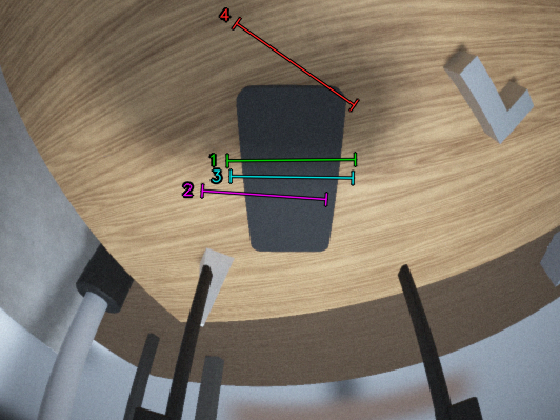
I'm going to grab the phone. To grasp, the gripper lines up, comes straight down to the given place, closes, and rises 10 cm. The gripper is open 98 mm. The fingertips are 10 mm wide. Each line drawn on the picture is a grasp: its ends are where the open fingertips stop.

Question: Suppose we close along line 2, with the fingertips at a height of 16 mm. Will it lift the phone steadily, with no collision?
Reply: No
